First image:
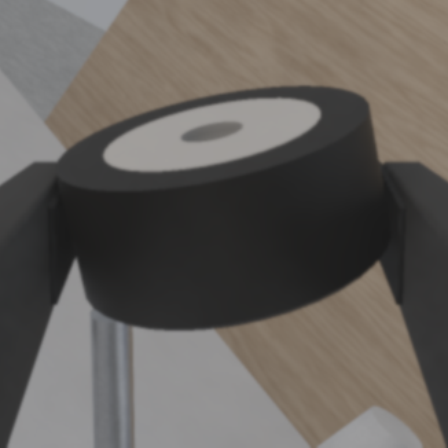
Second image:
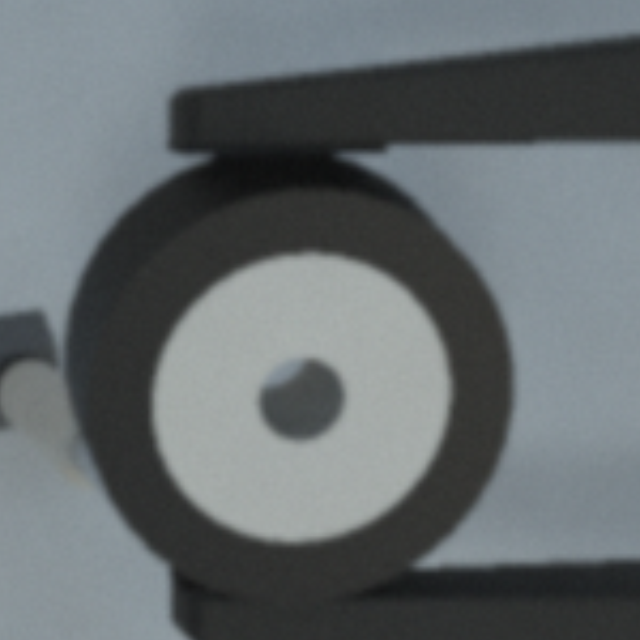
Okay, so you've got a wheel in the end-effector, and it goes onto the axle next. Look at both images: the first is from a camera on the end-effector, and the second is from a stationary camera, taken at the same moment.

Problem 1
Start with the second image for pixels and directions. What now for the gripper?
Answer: Swing the wheel's back end 11.1° up in the image, pivoting on its leading end. Move the wheel 9.8 mm left and 20.6 mm down in the image. Then slide it straight on.
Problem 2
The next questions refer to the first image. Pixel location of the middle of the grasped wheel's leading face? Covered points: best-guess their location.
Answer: (237, 256)
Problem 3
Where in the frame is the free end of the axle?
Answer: (111, 312)
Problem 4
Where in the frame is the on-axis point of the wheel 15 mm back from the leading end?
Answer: (218, 162)
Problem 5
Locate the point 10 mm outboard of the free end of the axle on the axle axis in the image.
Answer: (109, 254)
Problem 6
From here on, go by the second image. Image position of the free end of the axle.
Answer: (161, 511)
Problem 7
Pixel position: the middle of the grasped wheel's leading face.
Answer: (267, 346)
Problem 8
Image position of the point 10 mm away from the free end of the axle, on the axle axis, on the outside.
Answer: (175, 524)
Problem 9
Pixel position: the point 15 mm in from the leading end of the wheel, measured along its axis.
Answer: (293, 386)
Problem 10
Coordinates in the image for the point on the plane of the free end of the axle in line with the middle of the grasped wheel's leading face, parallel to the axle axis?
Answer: (245, 334)
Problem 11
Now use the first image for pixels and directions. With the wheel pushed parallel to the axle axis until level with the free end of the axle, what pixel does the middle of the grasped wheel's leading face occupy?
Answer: (237, 341)
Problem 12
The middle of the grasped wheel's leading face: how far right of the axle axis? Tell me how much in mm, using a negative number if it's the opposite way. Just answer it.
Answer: 19.8
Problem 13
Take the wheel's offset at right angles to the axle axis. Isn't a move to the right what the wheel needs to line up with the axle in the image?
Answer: No
